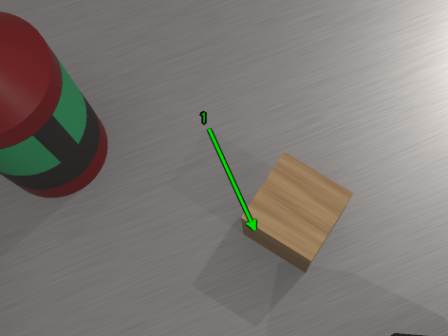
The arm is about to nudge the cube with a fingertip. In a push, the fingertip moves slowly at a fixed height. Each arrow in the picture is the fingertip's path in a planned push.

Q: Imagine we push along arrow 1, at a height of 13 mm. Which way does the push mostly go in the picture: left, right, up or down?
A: down

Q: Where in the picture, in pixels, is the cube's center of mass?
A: [295, 214]

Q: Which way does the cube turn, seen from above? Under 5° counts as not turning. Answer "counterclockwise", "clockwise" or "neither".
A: counterclockwise
